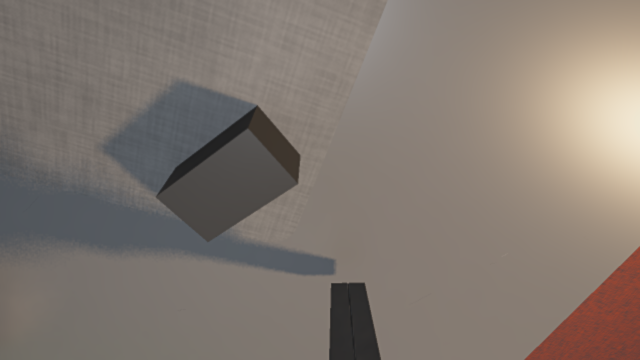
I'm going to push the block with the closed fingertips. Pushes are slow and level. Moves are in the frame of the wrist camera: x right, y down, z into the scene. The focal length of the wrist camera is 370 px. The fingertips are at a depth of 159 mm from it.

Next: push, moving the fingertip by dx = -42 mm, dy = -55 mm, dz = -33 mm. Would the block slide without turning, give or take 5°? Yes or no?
No
